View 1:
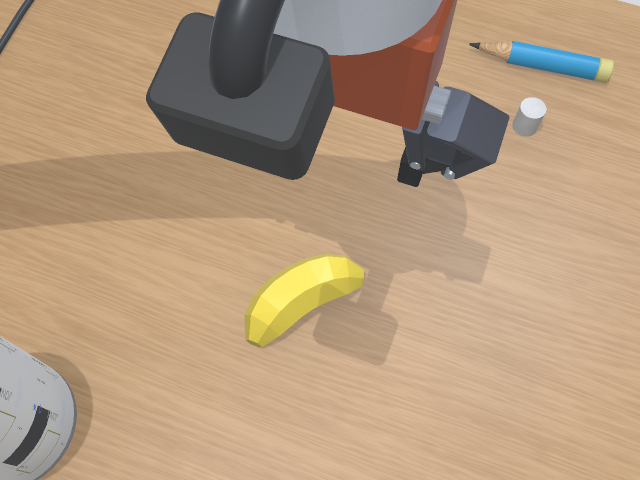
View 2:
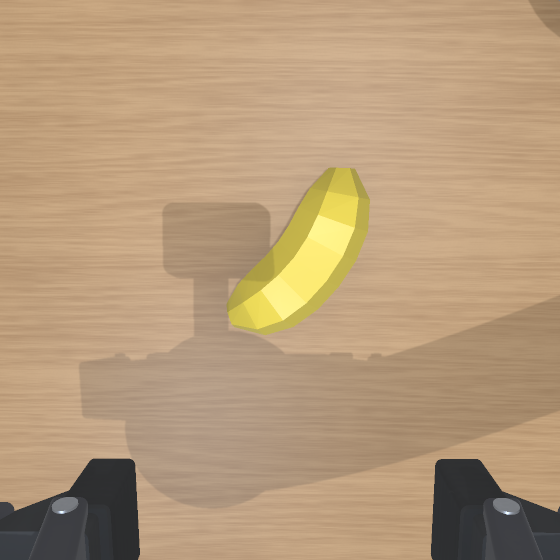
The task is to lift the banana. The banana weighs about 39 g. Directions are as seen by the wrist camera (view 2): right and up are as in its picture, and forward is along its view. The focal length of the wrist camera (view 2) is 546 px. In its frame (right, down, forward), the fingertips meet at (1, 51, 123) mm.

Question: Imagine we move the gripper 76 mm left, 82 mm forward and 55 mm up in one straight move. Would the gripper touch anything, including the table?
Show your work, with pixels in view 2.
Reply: Path of the gripper's tip: (284, 508) to (79, 269)
Height above the table: 130 mm to 40 mm
Nothing is in the way.
Answer: No.

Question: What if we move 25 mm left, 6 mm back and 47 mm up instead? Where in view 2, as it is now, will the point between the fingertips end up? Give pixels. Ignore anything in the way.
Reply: (165, 298)

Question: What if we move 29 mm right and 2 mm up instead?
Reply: (415, 498)

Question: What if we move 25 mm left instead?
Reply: (172, 508)
